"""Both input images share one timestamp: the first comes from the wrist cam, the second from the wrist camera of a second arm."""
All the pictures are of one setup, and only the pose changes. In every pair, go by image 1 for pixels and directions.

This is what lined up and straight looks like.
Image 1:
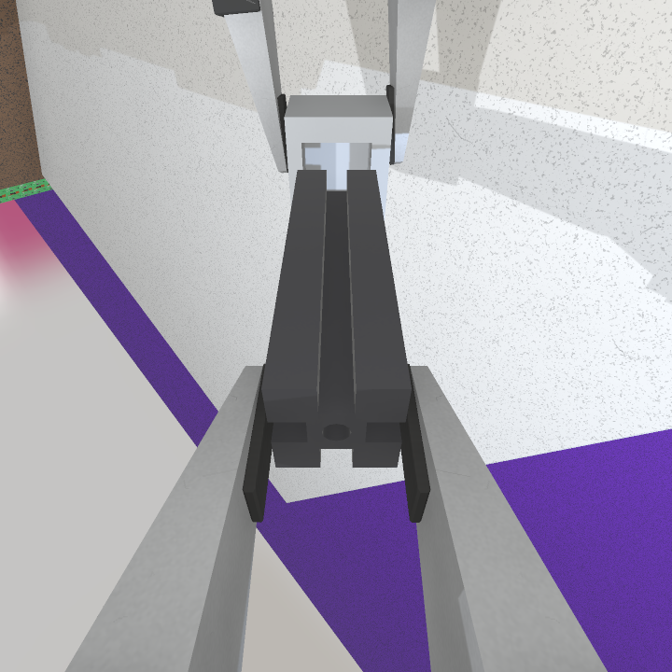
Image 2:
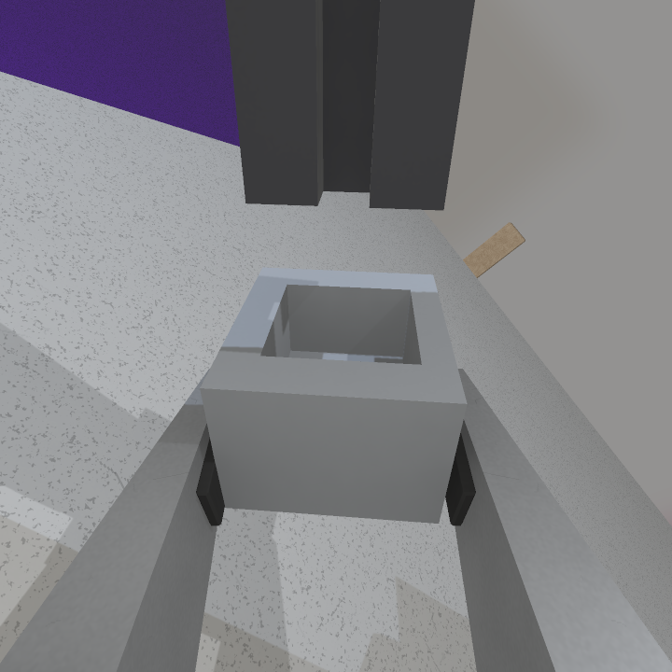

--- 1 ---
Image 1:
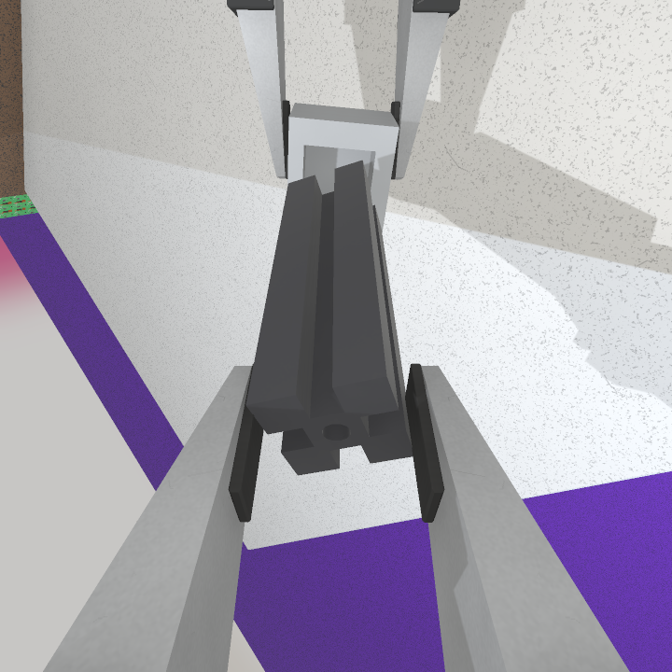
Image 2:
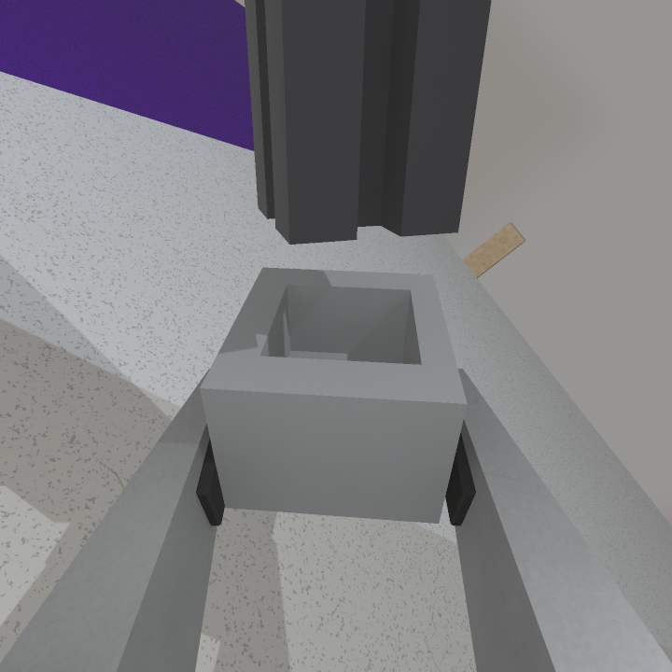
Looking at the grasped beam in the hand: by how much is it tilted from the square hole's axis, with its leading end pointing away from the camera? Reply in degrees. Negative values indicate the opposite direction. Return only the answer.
-6
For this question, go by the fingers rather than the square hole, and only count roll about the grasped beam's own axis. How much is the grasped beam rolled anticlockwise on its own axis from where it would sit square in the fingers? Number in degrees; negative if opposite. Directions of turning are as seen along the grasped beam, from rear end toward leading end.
18

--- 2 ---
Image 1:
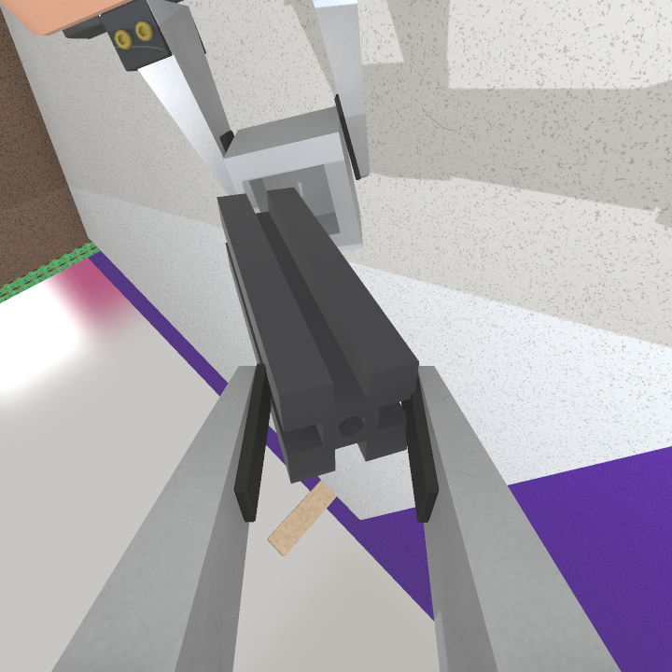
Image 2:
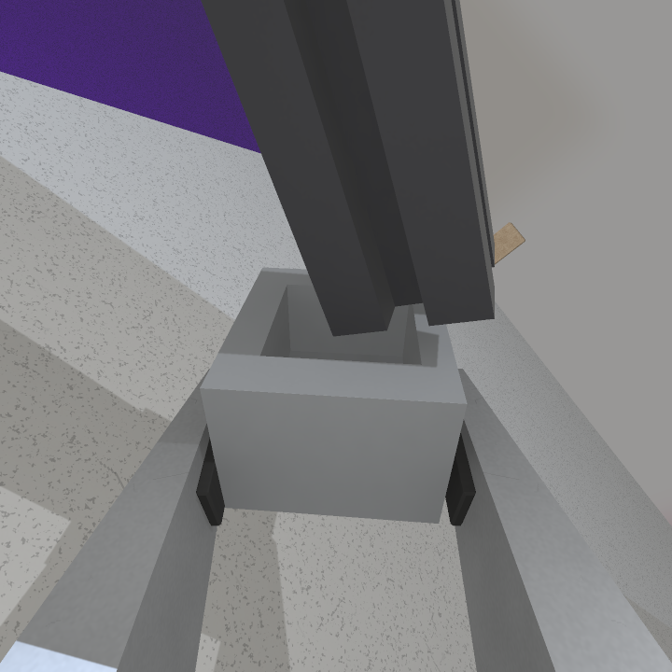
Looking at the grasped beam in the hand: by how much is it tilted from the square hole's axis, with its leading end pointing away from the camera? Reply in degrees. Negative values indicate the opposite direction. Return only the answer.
9
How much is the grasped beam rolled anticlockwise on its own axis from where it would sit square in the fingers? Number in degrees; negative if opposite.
1

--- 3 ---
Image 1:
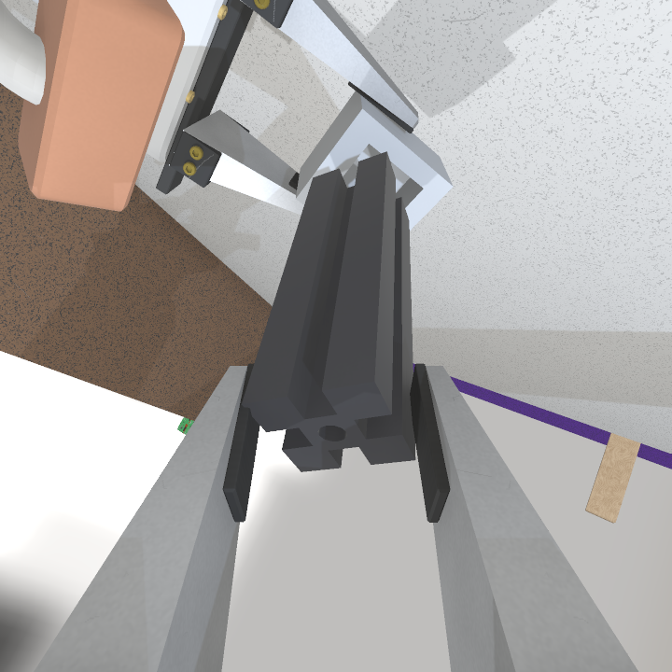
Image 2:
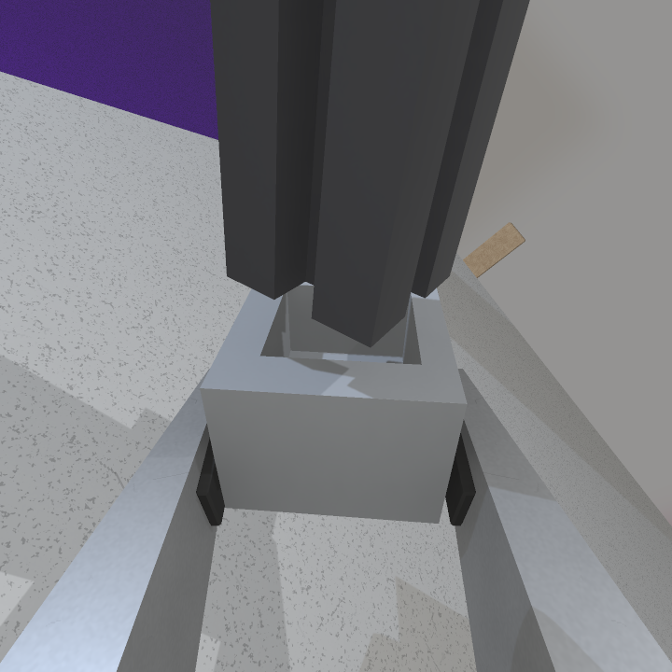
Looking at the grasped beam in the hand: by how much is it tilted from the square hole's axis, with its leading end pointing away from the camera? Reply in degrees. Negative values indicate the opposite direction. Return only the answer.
-1
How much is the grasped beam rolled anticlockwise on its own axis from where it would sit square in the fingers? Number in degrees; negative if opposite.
22

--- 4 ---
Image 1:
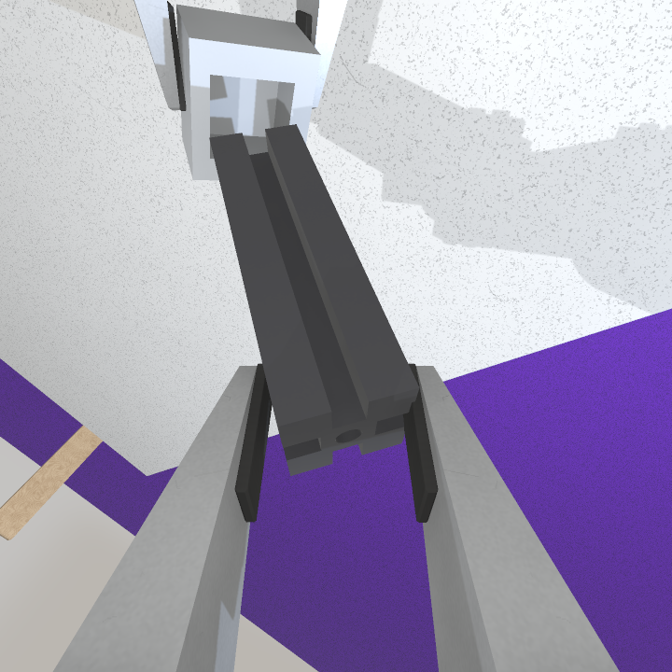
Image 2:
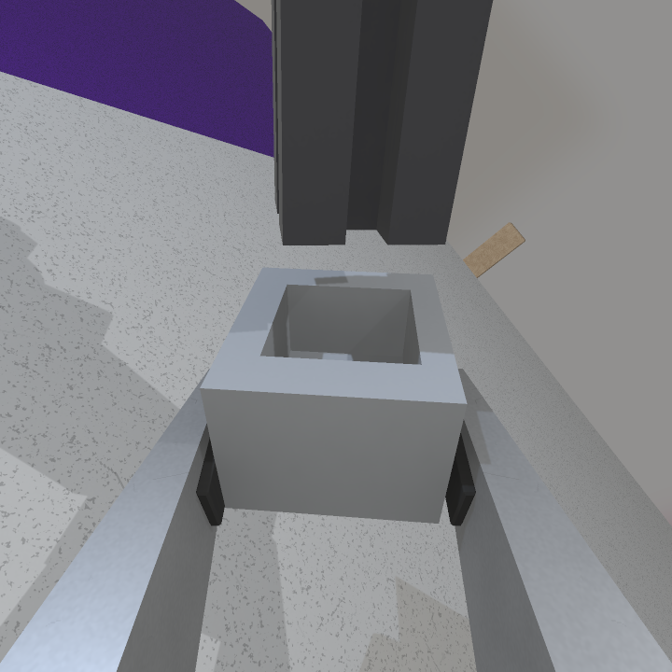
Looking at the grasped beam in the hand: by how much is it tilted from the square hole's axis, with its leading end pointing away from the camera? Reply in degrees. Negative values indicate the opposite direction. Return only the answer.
0
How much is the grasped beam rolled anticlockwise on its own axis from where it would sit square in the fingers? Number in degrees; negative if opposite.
0

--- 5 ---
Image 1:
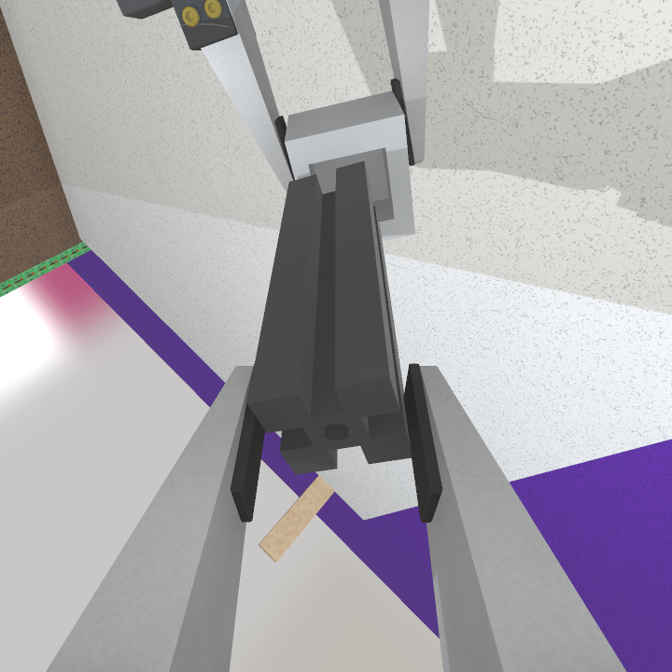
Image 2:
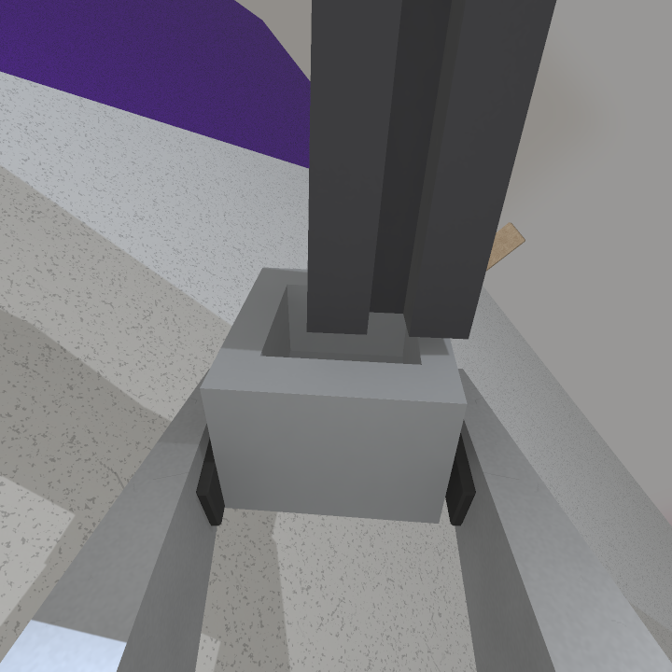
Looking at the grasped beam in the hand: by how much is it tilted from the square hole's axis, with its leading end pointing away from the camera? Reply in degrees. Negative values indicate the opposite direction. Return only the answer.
0
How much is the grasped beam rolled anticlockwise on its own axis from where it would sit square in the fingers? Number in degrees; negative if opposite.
16
